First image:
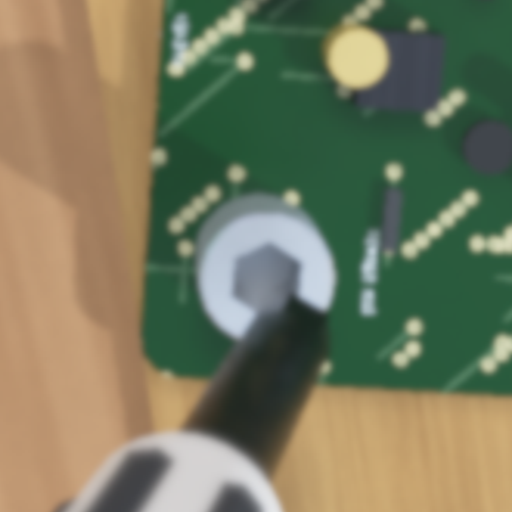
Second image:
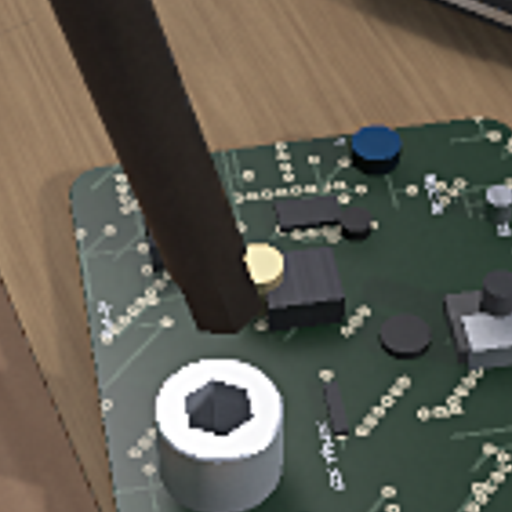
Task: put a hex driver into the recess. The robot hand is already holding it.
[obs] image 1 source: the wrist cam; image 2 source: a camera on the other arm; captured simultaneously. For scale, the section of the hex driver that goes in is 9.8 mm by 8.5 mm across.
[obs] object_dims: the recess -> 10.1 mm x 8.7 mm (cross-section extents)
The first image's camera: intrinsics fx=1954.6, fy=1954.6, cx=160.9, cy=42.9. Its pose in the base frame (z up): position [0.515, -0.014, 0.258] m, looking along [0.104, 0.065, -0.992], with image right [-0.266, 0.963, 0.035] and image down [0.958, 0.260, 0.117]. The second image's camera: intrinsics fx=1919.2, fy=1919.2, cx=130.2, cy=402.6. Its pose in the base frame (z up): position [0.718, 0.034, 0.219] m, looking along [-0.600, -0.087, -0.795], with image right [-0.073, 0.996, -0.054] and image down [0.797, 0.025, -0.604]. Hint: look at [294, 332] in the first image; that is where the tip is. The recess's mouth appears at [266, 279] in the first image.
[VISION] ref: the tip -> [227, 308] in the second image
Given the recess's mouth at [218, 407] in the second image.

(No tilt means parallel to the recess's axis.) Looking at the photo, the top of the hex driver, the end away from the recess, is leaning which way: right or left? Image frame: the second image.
left

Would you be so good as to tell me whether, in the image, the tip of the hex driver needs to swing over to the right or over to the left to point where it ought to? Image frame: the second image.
It needs to swing 13.4° over to the left.
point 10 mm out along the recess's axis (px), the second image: [216, 360]

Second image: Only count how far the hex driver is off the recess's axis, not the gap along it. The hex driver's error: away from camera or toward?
Toward the camera.

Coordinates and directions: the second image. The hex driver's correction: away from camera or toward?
Away from the camera.

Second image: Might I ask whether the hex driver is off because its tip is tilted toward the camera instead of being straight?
No

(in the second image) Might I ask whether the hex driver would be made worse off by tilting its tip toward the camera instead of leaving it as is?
No
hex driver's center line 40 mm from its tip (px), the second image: [135, 84]
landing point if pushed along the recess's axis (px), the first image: [276, 287]
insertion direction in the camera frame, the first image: [-0.03, -0.12, 0.99]
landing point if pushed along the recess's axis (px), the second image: [229, 412]
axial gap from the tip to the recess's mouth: 0.021 m

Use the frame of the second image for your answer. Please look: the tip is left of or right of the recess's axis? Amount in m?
right, 0.001 m

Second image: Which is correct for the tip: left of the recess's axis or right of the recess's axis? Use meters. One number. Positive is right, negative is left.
+0.001

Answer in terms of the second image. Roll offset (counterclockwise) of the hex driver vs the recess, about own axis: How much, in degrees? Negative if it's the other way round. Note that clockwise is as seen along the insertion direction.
+6.5
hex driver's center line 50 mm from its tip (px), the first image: [221, 462]

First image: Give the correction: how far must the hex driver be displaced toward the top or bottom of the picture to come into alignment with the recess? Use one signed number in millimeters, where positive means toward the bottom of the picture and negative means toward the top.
-1 mm

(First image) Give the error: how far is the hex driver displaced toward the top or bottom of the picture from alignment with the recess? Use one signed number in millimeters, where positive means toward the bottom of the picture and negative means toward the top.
+1 mm
